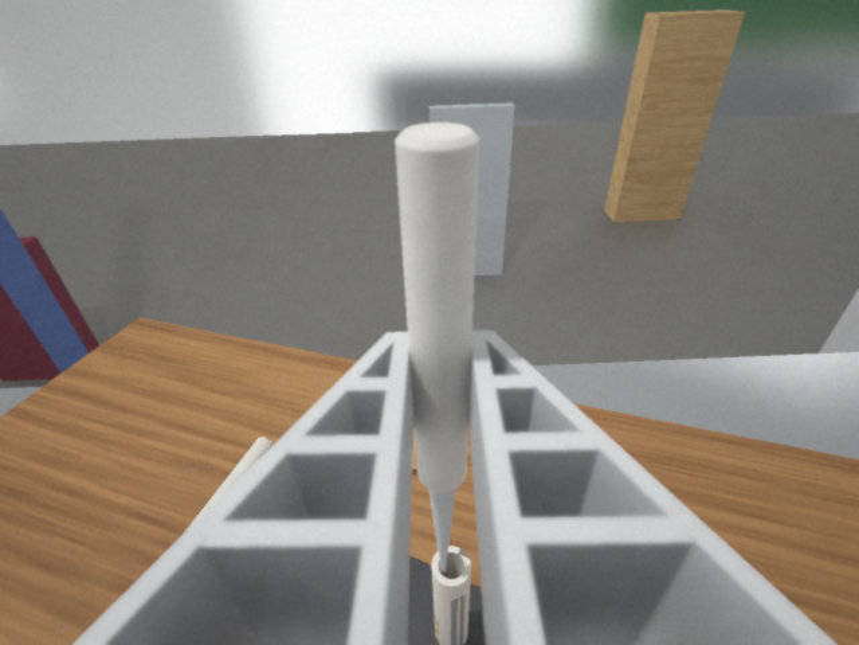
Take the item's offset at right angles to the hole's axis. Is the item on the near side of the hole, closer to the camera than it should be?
Yes

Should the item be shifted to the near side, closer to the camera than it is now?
No

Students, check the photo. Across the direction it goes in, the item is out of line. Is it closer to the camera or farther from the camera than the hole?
Closer

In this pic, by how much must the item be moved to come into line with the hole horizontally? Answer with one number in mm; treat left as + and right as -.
-2.3 mm
